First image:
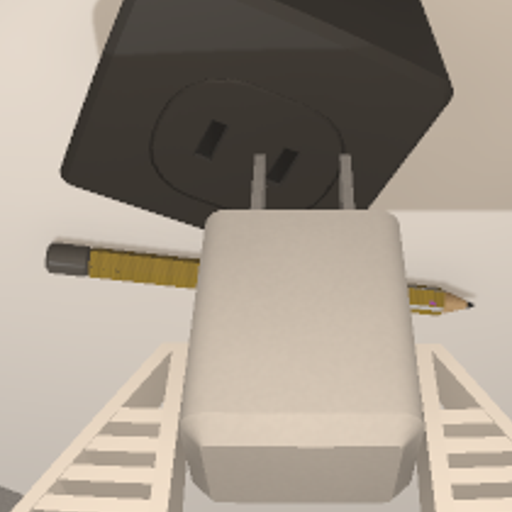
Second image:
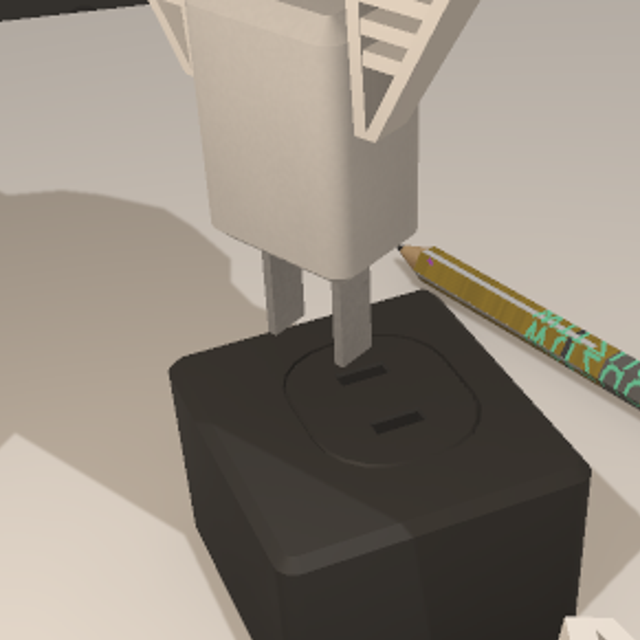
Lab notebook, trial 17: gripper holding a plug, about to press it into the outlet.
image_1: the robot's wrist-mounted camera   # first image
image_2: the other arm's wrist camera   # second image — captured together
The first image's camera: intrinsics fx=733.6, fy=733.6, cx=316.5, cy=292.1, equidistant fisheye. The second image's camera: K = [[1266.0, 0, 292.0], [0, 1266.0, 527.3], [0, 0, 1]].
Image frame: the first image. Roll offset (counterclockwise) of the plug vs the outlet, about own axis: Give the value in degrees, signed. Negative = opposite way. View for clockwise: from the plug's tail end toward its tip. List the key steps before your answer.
Across its tip, its midline runs from [256, 169] to [349, 170]
Matched to the outlet, that would run from [260, 152] to [343, 186]
So it's rolled about 27° counterclockwise
Answer: 27
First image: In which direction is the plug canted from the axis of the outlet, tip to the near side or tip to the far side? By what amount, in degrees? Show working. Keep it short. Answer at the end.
If it were straight, the plug would be seen about 38° from end-on
It's seen about 38° from end-on
Its tail end leans 38 - 38 = 0°
Answer: 0°
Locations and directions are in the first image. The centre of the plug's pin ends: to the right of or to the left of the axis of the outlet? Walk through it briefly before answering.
Tip at [302, 169], outlet at [247, 154]
Gap along the axis ≈ 7.7 mm
Pushed straight in, it lands at [301, 140]
Its miss has a component of 54.2 px right
Scale that way ≈ 6.21 px/mm
Offset = 54.2 / 6.21 = 8.7 mm
Answer: right
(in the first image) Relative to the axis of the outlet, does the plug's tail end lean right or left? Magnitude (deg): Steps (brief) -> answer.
Tip at [302, 169]
50 mm back along its center line: [301, 462]
If it were straight, that would be at [317, 465]
The difference has a component of 16.0 px left
At about 9.37 px/mm, that's 16.0 / 9.37 = 1.7 mm
Its tail end leans asin(1.7 / 50) = 2° that way, so its tip points right
Answer: 2° left
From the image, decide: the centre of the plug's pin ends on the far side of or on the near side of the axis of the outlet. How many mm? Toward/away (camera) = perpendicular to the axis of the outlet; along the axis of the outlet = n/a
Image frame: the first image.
2.8 mm to the near side
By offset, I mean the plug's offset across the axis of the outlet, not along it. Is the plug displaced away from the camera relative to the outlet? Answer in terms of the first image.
No
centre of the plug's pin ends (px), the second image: [319, 340]
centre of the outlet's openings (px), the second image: [380, 396]
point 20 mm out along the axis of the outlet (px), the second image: [375, 277]
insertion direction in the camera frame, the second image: [0.08, 0.73, 0.68]
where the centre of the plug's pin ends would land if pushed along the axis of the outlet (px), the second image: [322, 383]
